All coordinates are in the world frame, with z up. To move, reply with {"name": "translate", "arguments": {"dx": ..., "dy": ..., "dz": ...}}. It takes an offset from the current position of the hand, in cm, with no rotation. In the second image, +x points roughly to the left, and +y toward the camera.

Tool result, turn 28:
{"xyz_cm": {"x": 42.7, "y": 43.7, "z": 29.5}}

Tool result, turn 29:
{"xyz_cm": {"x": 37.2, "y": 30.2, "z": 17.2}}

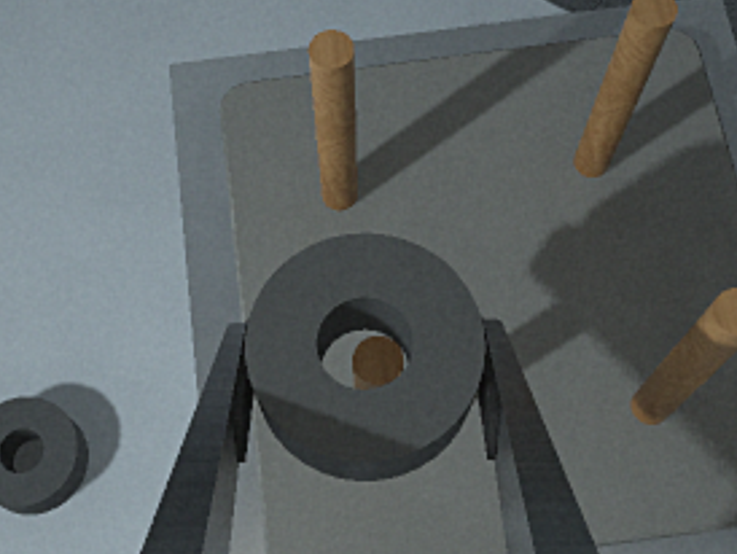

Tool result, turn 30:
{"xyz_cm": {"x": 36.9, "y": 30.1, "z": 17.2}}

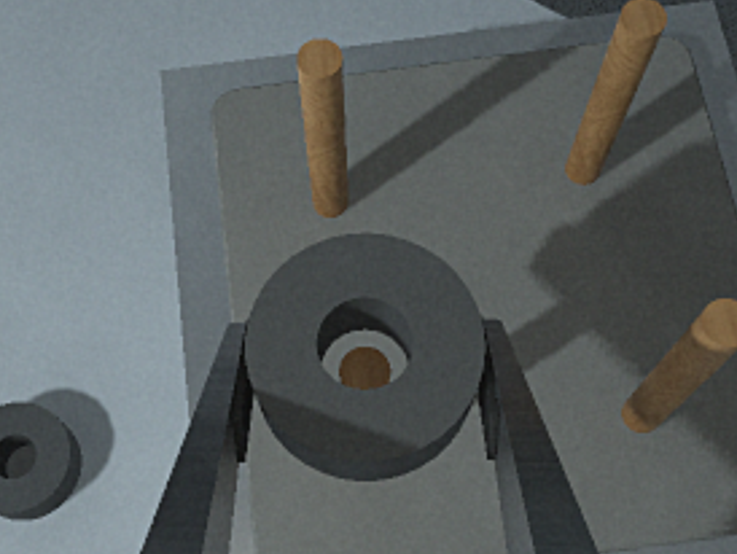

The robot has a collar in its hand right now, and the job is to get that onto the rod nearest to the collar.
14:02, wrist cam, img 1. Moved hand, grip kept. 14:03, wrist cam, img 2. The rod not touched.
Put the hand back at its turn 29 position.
{"name": "translate", "arguments": {"dx": 0.3, "dy": 0.1, "dz": 0.0}}
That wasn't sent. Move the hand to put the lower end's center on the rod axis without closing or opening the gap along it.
{"name": "translate", "arguments": {"dx": 0.0, "dy": -0.1, "dz": 0.0}}
